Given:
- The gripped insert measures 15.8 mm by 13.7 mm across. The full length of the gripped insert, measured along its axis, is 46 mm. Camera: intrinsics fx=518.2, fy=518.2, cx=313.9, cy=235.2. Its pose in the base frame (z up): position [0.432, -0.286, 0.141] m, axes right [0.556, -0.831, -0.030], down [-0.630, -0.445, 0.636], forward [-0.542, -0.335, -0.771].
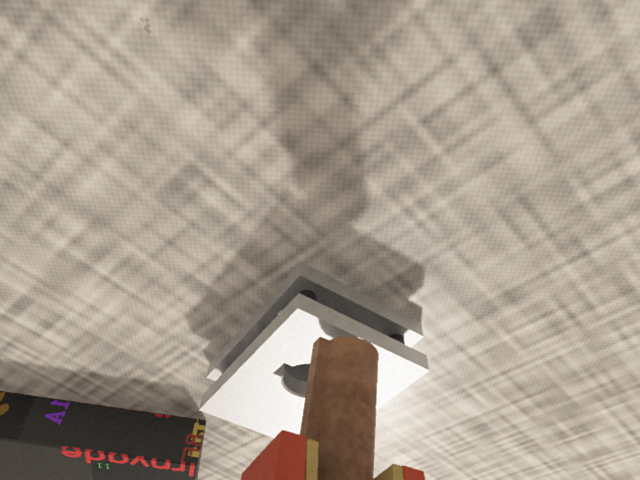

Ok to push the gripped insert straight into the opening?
No. Tilt the gripped insert's rear end 6 degrees to the right and 6 degrees toward the viewer, pivoting on its tip. Twist it 7 degrees clockwise, as seen from its rear end. Move the gripped insert 10.0 mm to the left and 18.7 mm away from the viewer. Then slide it straight in.
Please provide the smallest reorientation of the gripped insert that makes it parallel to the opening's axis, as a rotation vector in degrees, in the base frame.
[1, 8, 0]
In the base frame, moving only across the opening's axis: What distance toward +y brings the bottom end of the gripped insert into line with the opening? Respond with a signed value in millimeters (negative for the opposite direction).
-2.4
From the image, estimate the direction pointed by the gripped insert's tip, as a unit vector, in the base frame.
[0.14, -0.02, -0.99]
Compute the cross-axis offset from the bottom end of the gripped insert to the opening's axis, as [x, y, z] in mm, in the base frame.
[-21.1, -2.4, 0.0]
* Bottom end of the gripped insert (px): [350, 352]
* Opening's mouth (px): [310, 381]
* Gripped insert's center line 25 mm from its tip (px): [340, 458]
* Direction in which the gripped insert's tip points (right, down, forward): [0.13, -0.71, 0.69]
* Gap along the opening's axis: 4.6 mm
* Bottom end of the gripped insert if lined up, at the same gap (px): [309, 396]
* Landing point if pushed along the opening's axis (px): [349, 337]
